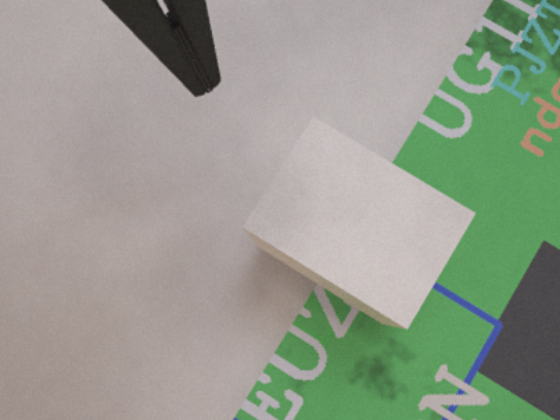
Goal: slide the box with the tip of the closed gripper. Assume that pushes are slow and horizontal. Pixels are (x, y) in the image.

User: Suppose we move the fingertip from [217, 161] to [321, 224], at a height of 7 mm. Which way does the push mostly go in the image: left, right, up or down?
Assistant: right

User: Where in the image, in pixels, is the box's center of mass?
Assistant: [351, 232]

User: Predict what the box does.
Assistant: It slides along with almost no turn.
